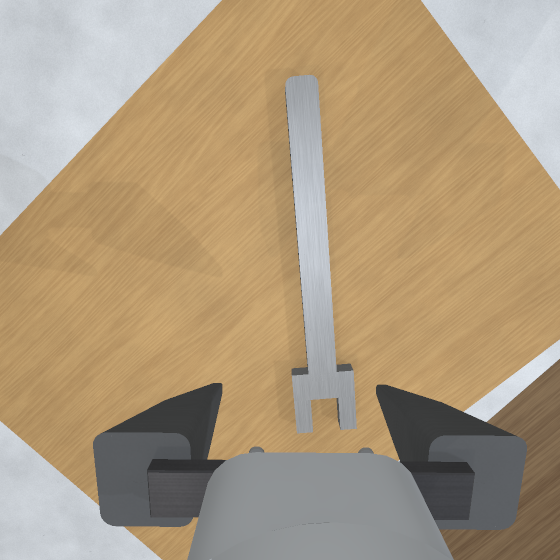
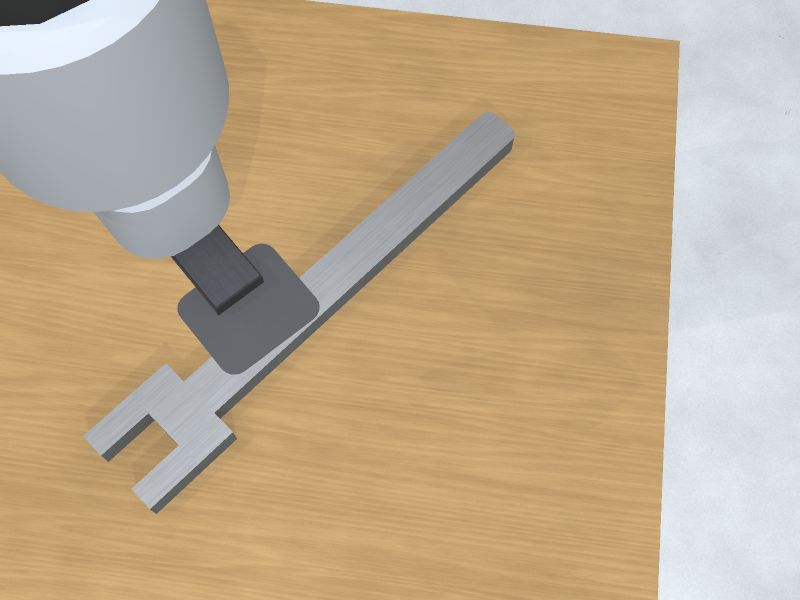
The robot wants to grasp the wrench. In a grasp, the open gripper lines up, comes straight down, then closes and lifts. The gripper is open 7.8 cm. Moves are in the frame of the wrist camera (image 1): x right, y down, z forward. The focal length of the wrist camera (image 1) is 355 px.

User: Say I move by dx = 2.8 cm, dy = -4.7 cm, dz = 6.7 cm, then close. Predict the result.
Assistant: It's held firmly, and lifts cleanly.

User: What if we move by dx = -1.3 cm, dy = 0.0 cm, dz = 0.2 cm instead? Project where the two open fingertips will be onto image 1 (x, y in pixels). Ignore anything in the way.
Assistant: [197, 386] and [349, 388]

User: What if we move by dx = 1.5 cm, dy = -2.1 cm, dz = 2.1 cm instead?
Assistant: [255, 339] and [392, 340]
